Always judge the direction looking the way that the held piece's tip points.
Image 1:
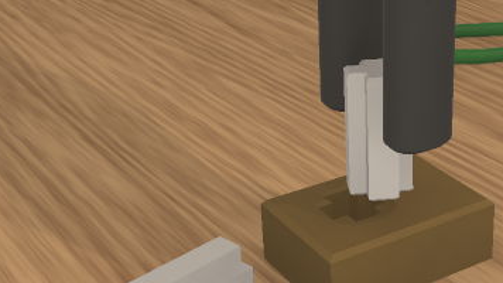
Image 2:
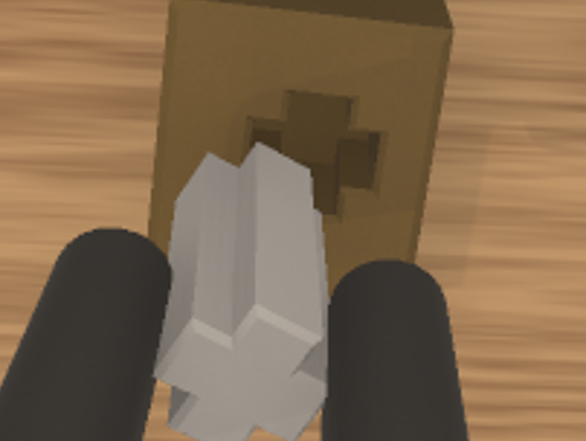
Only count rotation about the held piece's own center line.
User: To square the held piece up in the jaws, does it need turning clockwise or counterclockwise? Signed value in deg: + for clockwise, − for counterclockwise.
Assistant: -26

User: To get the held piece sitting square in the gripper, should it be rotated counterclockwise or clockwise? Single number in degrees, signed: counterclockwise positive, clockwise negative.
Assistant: 26

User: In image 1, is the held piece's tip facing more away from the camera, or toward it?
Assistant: Away
